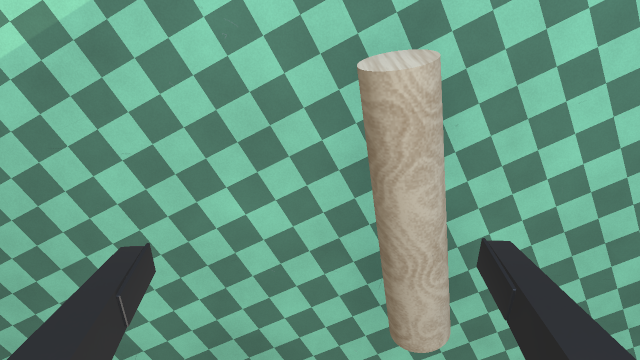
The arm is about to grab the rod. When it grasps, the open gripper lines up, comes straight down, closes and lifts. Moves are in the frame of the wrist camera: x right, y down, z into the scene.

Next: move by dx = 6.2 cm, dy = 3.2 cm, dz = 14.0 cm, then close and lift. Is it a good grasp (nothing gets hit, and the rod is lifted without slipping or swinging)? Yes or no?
Yes

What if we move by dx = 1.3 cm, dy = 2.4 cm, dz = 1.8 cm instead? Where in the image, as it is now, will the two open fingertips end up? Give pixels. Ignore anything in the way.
(219, 325) and (501, 320)

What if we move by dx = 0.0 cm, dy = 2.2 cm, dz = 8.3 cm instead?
(223, 272) and (412, 269)

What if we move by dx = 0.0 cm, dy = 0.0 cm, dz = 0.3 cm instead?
(157, 255) and (474, 250)

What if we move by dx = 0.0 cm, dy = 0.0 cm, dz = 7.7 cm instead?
(220, 226) and (415, 223)
